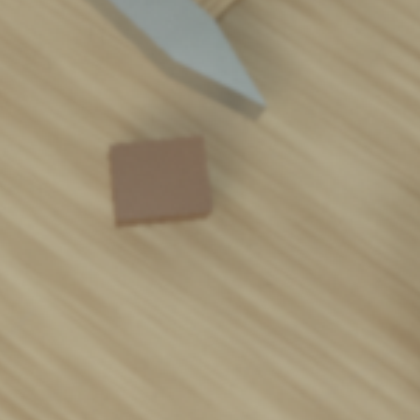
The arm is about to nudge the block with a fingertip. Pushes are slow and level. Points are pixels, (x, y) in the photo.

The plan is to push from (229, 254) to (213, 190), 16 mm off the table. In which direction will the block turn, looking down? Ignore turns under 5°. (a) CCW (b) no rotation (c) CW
a
